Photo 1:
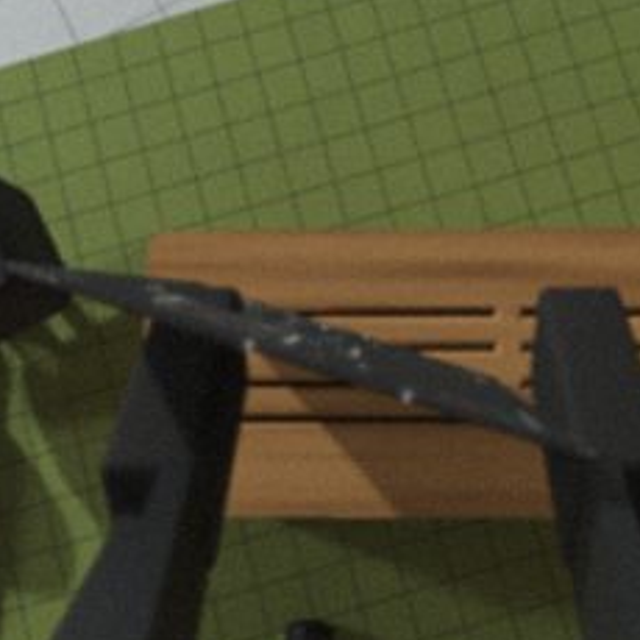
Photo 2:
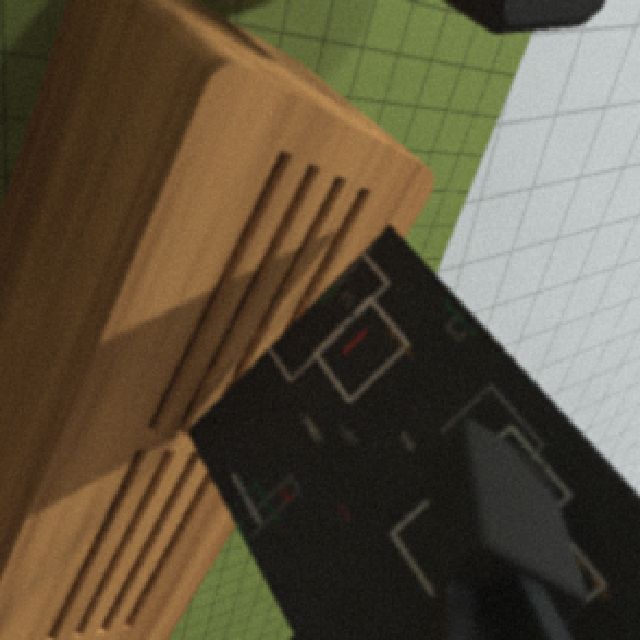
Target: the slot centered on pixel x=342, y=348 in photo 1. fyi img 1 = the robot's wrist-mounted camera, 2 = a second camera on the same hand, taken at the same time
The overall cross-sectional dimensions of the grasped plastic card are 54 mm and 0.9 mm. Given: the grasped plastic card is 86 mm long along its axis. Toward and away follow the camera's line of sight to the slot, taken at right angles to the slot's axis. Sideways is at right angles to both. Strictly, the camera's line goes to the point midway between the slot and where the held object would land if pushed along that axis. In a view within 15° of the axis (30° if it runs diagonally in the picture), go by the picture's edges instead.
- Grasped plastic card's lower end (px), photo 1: (344, 331)
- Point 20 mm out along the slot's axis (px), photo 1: (330, 340)
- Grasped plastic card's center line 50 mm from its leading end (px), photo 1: (325, 343)
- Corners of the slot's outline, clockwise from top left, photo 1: (196, 345), (489, 345), (489, 352), (196, 352)
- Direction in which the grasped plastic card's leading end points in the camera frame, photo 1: [0.00, 0.04, 1.00]
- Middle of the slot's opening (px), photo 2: (267, 319)
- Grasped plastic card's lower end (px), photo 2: (284, 332)
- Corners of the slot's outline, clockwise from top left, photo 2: (333, 186), (338, 188), (211, 430), (206, 430)
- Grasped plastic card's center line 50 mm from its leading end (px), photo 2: (421, 530)
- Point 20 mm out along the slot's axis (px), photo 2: (326, 387)
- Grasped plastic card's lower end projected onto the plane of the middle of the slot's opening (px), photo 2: (277, 324)
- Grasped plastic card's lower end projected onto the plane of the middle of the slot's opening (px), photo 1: (345, 332)
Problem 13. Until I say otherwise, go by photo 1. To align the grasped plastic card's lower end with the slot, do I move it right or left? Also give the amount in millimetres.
Left, 0.6 mm
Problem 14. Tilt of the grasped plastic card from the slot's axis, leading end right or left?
Left
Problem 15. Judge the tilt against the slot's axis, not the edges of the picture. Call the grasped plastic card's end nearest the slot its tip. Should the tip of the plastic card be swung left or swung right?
It should be swung right.
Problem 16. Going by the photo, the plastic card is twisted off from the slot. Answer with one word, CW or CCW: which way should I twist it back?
CCW
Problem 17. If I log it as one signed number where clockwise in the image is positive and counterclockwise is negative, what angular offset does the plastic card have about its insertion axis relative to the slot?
18°
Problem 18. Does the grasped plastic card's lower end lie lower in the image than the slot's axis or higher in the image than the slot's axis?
Higher
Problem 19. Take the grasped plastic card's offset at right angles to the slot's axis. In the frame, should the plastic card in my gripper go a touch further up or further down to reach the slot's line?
down
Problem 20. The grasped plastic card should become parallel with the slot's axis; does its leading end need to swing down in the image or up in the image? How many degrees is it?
Down, 6 degrees
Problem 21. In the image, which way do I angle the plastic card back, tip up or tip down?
Tip down
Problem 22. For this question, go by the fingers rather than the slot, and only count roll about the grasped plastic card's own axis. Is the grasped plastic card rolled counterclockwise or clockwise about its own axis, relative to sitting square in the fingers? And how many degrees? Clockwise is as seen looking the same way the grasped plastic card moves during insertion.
Clockwise, 18 degrees
